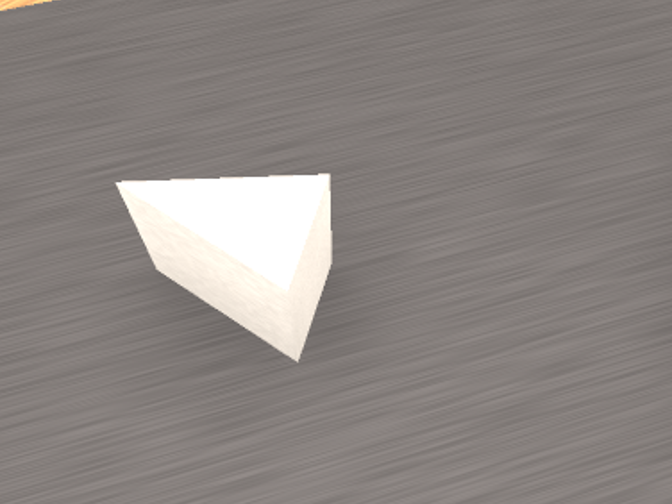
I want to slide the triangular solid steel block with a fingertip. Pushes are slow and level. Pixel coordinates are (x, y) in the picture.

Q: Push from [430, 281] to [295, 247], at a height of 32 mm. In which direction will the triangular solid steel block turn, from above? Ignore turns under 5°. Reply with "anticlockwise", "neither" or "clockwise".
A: neither
